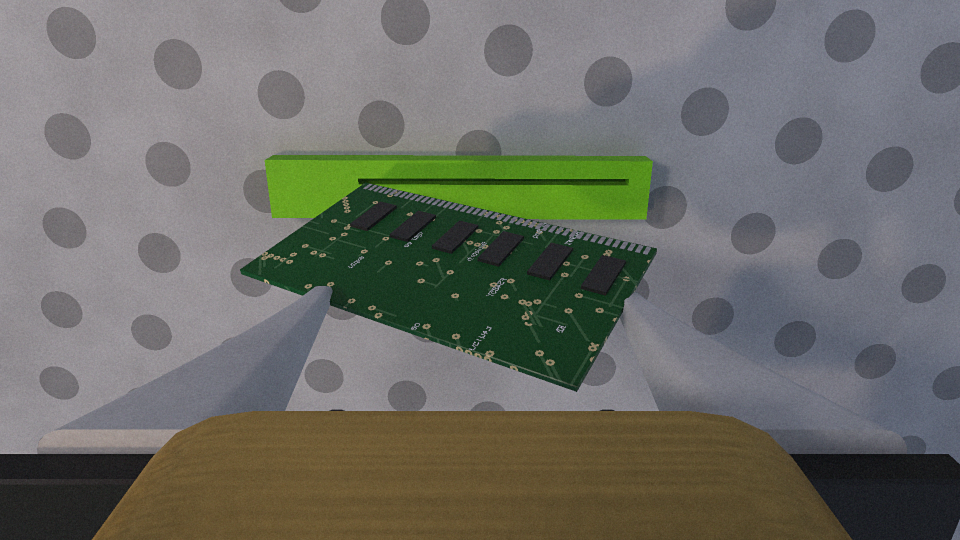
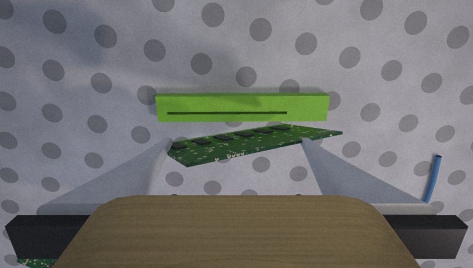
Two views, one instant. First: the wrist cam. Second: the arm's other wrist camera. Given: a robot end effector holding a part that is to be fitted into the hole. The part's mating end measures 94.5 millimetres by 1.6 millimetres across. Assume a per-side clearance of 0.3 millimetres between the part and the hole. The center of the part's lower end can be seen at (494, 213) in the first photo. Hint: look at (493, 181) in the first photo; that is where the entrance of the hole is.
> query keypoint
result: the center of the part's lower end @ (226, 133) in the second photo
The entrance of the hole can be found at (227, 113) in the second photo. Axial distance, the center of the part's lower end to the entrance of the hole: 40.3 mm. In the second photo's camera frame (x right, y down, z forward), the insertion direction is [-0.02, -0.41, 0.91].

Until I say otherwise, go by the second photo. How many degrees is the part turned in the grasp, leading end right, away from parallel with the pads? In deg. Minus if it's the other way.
-30.0

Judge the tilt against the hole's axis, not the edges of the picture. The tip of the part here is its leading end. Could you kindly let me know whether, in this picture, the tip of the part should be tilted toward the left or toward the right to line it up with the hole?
The tip should be tilted toward the right.

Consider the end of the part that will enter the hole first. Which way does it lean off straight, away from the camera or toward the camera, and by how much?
Away from the camera, 17.5°

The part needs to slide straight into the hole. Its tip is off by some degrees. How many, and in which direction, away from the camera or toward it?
17.5 degrees, away from the camera.

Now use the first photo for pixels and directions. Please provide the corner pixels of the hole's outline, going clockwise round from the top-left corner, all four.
(363, 178), (623, 179), (623, 185), (363, 184)

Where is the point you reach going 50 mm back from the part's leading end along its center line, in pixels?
(393, 312)

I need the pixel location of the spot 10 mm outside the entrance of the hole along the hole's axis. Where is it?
(493, 188)

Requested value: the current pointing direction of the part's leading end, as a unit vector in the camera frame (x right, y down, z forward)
[0.50, -0.54, 0.68]

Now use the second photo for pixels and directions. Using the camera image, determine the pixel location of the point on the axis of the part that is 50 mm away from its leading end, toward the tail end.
(273, 145)

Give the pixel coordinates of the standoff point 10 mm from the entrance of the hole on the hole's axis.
(226, 117)

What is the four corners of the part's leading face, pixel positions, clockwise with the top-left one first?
(158, 143), (280, 123), (280, 126), (158, 146)

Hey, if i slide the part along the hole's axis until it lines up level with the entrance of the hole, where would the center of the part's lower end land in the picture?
(227, 113)

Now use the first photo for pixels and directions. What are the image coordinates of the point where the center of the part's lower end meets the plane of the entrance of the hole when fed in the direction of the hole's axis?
(492, 181)
